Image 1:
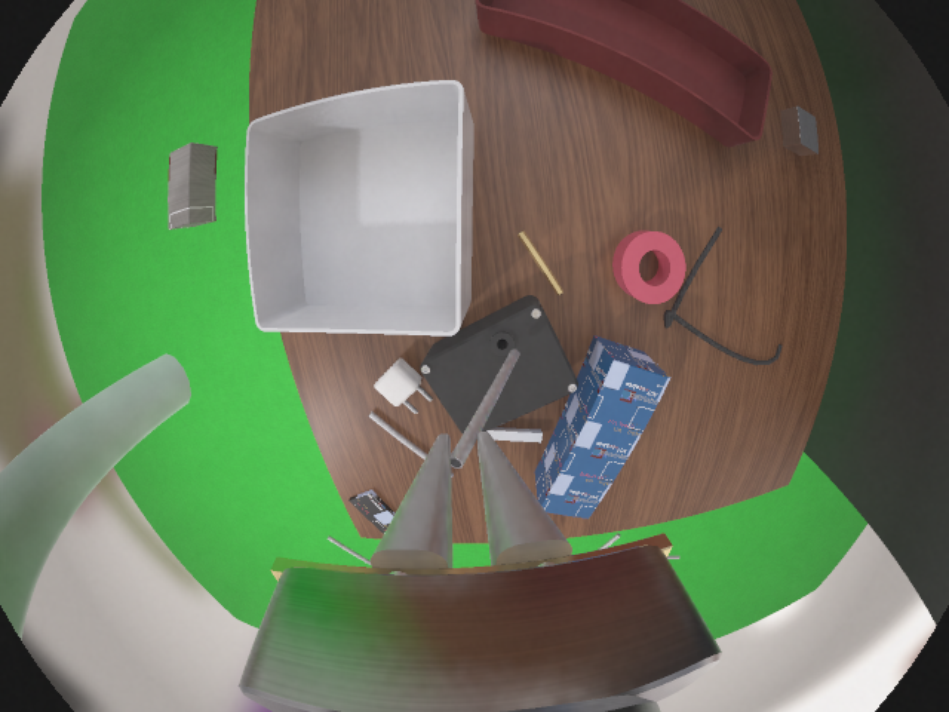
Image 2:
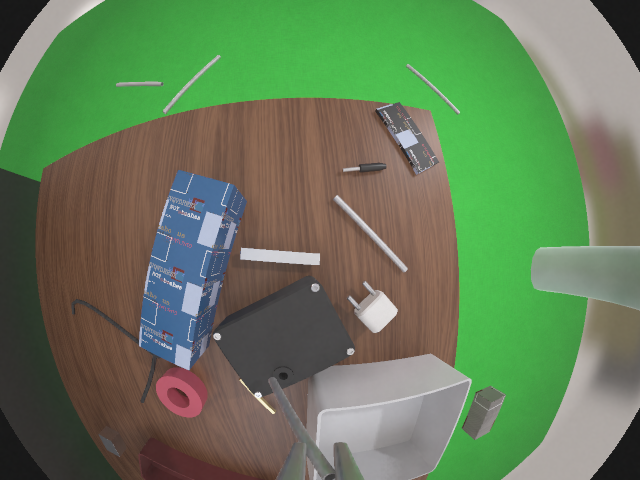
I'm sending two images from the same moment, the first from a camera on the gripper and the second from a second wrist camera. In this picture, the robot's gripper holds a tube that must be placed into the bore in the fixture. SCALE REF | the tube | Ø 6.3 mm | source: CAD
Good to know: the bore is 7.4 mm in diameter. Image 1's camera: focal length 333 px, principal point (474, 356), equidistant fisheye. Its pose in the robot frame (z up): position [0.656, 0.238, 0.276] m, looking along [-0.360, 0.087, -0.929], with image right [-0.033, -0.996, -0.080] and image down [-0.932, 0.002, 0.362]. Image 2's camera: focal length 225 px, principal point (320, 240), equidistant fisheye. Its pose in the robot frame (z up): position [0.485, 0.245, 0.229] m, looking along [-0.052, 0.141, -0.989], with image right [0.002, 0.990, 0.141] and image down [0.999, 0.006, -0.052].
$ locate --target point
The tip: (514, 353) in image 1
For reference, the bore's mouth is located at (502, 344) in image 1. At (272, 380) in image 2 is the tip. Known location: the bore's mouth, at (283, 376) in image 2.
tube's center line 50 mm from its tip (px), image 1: (492, 396)
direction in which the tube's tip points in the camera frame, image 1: [0.33, -0.44, 0.84]
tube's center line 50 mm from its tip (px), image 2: (291, 416)
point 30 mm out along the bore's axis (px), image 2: (283, 397)
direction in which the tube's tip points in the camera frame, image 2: [-0.39, 0.14, 0.91]
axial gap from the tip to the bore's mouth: 10.7 mm
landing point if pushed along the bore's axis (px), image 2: (273, 373)
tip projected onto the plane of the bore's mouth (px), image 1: (514, 347)

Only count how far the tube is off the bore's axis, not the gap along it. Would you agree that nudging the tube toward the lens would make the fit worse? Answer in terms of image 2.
Yes

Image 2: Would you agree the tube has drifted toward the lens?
Yes

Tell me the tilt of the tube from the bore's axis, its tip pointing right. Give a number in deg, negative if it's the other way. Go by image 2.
-14

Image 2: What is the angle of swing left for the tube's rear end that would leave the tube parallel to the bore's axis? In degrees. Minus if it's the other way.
+14

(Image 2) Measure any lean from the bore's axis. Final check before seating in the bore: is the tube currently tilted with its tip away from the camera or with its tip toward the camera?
It is tilted with its tip 7° away from the camera.

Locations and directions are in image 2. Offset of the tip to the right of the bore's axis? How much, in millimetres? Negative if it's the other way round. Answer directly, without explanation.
-8.2

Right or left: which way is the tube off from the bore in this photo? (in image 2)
It's off to the left.
